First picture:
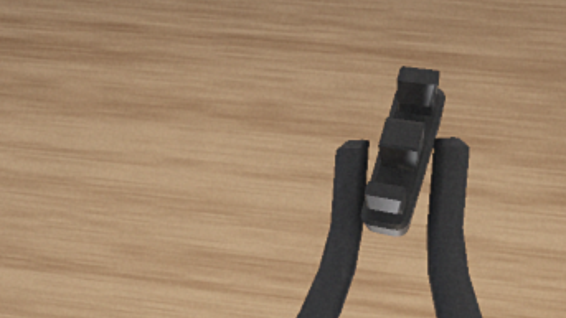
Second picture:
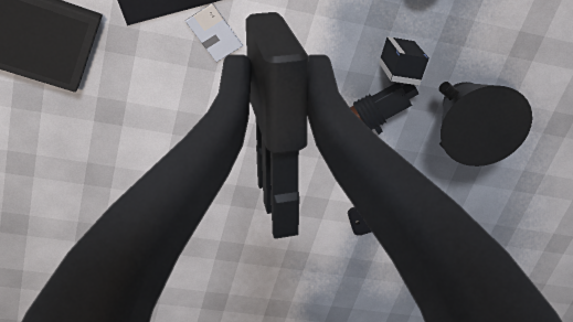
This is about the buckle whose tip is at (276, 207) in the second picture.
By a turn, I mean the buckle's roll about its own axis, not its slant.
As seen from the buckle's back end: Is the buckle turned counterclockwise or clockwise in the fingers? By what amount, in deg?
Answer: 11 degrees counterclockwise

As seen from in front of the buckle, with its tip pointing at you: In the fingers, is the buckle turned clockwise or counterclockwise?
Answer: clockwise
